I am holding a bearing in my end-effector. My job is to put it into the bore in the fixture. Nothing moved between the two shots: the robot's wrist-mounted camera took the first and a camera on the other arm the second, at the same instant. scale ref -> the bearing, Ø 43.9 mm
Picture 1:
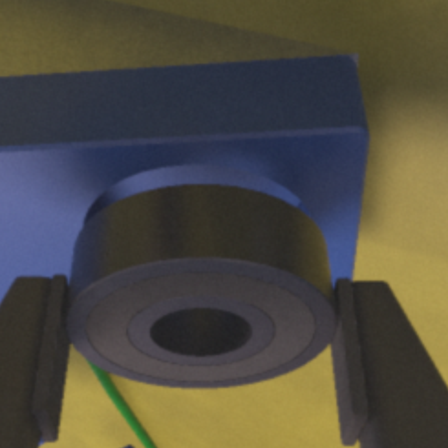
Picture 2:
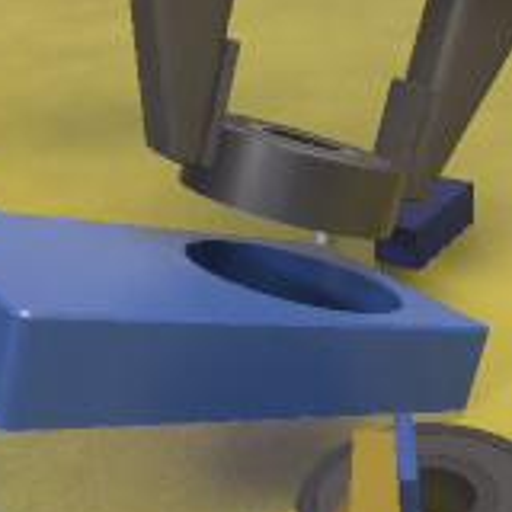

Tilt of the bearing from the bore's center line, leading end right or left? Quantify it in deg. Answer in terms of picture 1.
Left, 1°
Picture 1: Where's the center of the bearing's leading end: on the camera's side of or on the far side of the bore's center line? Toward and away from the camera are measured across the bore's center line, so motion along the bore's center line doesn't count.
Camera's side
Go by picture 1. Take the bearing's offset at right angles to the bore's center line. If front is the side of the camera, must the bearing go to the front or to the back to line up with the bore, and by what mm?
To the back, 9.6 mm.
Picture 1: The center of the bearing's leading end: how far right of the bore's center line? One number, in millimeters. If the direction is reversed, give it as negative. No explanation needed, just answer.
+0.5
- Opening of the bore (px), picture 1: (198, 238)
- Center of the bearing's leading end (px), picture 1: (200, 262)
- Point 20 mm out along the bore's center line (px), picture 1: (197, 332)
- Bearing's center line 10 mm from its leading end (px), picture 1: (200, 313)
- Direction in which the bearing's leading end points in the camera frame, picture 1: [-0.01, -0.76, 0.65]
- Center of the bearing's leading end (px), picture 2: (285, 205)
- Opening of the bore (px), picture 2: (294, 275)
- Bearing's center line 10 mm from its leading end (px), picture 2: (298, 157)
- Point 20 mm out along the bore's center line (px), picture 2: (319, 176)
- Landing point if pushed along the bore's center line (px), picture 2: (272, 260)
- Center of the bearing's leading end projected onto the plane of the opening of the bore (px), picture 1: (200, 208)
